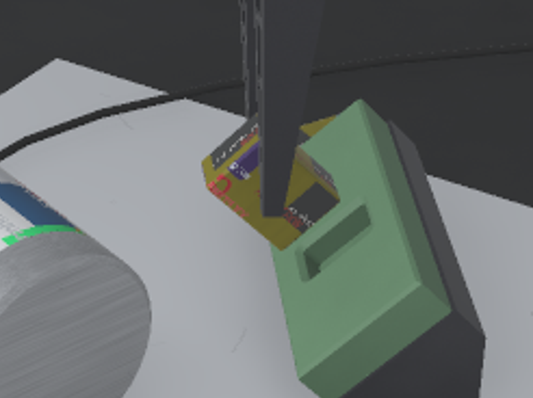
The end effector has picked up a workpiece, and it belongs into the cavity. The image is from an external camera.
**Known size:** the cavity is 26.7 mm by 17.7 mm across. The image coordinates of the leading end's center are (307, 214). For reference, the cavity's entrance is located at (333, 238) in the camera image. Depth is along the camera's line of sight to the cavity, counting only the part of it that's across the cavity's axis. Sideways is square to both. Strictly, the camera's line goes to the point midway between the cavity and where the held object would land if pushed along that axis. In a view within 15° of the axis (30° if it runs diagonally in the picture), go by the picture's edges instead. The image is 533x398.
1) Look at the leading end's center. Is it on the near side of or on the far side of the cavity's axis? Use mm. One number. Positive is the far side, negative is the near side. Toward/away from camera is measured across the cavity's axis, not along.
-0.1

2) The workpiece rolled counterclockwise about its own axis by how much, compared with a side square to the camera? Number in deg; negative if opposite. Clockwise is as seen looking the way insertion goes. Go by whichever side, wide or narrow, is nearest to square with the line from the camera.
-17
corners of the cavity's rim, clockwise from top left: (298, 247), (360, 198), (370, 228), (306, 279)
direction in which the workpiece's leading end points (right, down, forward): [0.66, 0.59, 0.47]
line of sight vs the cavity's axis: 60°
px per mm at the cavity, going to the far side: 1.6
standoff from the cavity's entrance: 13.1 mm
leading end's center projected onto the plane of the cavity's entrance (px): (334, 238)
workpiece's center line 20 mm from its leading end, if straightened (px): (266, 176)
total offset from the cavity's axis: 0.2 mm
